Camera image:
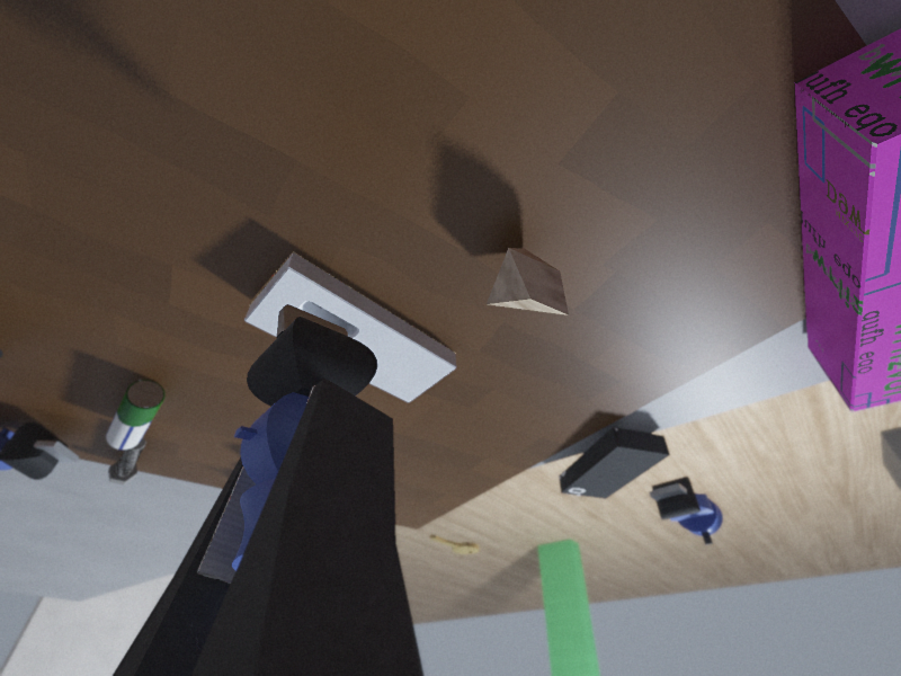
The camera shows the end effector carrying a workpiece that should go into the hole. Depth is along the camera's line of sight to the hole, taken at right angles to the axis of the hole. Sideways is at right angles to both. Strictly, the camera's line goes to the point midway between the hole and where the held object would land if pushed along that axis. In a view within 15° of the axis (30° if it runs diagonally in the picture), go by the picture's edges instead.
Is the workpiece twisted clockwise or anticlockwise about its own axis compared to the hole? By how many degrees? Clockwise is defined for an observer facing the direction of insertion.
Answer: 1° clockwise
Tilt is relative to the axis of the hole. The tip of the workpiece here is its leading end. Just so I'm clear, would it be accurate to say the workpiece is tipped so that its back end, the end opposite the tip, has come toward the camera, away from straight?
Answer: No
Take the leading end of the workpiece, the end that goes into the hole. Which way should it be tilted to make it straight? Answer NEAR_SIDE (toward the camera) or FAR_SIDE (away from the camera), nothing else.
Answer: FAR_SIDE
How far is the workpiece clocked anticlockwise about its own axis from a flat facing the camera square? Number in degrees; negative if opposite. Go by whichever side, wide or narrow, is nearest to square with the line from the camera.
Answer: -31
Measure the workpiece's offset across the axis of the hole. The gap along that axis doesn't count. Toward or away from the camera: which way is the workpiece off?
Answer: Toward the camera
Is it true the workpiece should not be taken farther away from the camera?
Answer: No
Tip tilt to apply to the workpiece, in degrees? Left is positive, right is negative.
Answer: -9°
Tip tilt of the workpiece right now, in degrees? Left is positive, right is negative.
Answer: +9°
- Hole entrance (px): (330, 320)
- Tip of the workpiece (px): (314, 320)
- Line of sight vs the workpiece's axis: 48°
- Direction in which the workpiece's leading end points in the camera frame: [-0.18, -0.78, 0.60]
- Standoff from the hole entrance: 26.2 mm
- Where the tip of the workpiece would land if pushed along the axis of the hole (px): (328, 263)
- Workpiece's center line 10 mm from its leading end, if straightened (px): (308, 347)
